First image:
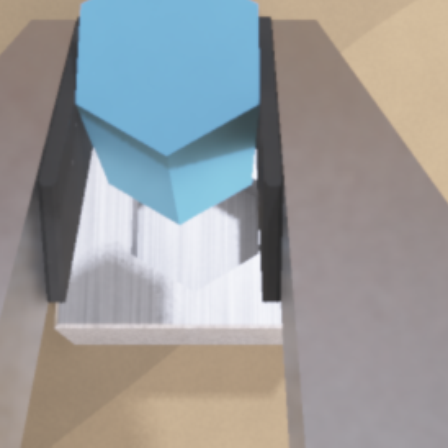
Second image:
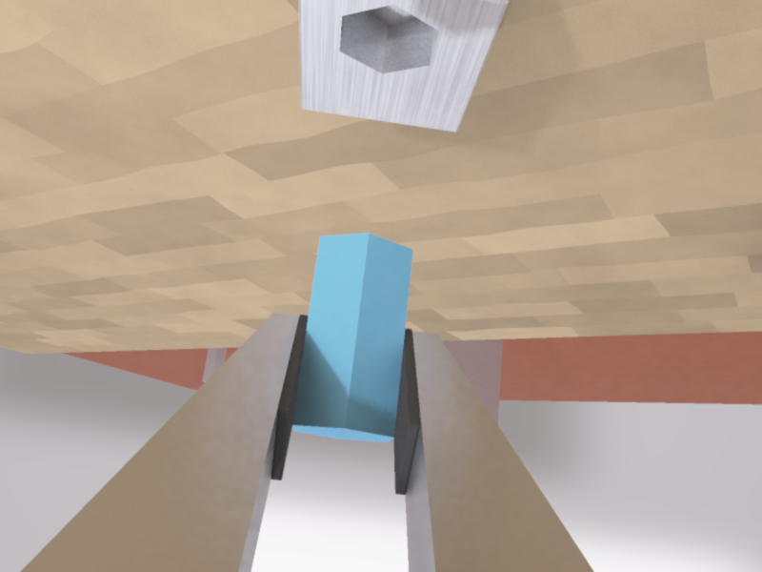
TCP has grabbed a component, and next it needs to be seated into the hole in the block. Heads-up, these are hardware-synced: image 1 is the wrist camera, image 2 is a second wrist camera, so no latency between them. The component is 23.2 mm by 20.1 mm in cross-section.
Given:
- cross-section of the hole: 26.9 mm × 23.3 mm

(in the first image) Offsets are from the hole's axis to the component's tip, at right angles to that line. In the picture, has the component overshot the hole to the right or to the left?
It has overshot to the left.
